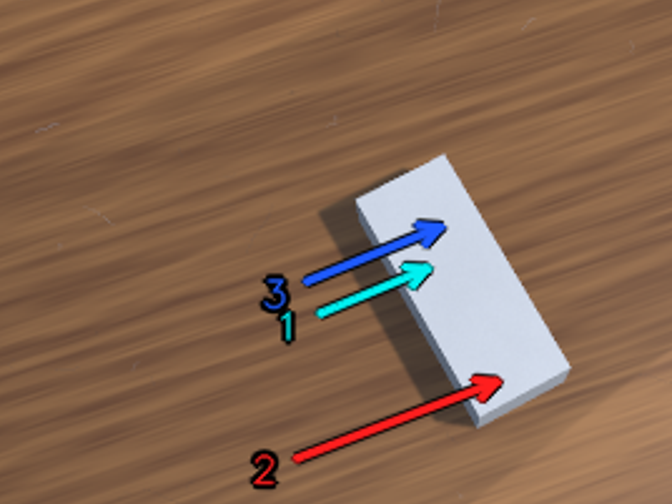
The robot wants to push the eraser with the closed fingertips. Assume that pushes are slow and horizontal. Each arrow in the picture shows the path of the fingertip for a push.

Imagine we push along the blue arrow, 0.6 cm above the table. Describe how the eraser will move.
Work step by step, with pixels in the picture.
The push goes from (307, 281) to (440, 227).
In the picture, it goes mostly right.
The center of mass is at (460, 291).
The push's line passes above the center of mass.
Pushing right, above the center of mass, turns it clockwise.
Answer: It slides, and turns clockwise by about 50° (seen from above).
